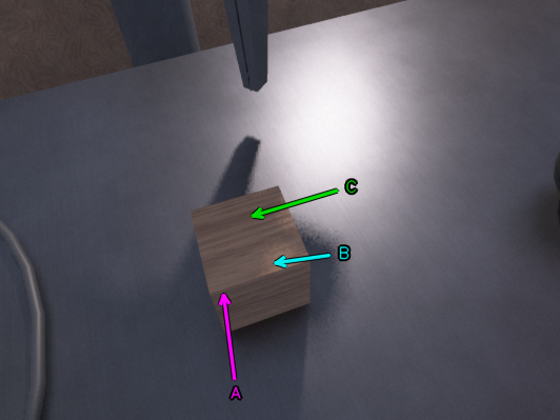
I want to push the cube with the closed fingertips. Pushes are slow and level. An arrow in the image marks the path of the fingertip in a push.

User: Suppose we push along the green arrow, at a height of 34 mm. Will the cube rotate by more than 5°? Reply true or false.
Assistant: true

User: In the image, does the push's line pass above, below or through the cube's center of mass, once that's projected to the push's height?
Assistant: Above it

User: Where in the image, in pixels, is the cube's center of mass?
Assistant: [252, 258]

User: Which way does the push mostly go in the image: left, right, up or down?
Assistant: left
